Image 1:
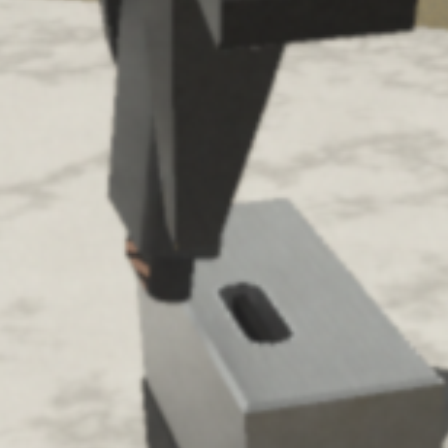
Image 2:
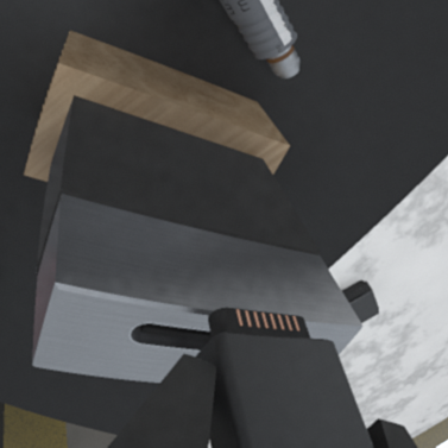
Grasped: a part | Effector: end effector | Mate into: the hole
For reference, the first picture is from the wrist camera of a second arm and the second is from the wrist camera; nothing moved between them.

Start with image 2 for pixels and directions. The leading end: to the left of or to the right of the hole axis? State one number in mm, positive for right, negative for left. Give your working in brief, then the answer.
Leading end at (258, 319), hole at (183, 338)
Gap along the axis ≈ 2.6 mm
Pushed straight in, it lands at (254, 310)
Its miss has a component of 76.4 px right
Scale that way ≈ 4.89 px/mm
Offset = 76.4 / 4.89 = 15.6 mm
Final answer: 15.6

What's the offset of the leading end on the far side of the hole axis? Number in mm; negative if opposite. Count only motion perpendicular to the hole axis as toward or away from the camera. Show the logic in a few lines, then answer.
Image 2: leading end at (258, 319), hole at (183, 338)
Image 1: leading end at (157, 275), hole at (254, 312)
Let g be the gap along the axis, d the offset away from image 2's camera, and s the offset to the right in image 2
s ≈ 15.6 mm
In image 2 it looks -0.2 mm out along the axis: 0.8 g + 0.6 d - 0.06 s = -0.2
In image 1 it looks -13.3 mm across the axis (right is positive): 0.65 d - 0.76 s = -13.3
Solving: g = 2.6 mm, d = -2.2 mm
Final answer: -2.2

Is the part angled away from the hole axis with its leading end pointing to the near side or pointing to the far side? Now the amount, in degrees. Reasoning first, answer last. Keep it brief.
Leading end at (258, 319)
20 mm back along its center line: (284, 410)
If it were straight, that would be at (293, 402)
The difference has a component of 6.0 px to the far side
At about 2.34 px/mm, that's 6.0 / 2.34 = 2.6 mm
Its back end leans asin(2.6 / 20) = 7° that way, so its leading end points to the near side
Final answer: Near side, 7 degrees

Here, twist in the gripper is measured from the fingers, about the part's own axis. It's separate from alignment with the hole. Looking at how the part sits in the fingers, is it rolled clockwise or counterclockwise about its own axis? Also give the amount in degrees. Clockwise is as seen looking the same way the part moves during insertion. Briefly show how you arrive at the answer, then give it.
Across its leading end, its midline runs from (209, 313) to (301, 323)
Square in the fingers, that would run from (208, 315) to (302, 322)
So it's rolled about 4° clockwise
Final answer: Clockwise, 4 degrees
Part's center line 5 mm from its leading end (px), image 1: (160, 242)
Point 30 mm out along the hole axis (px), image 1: (243, 100)
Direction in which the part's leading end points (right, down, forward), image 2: [-0.24, -0.63, 0.74]
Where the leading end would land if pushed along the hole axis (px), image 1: (158, 292)
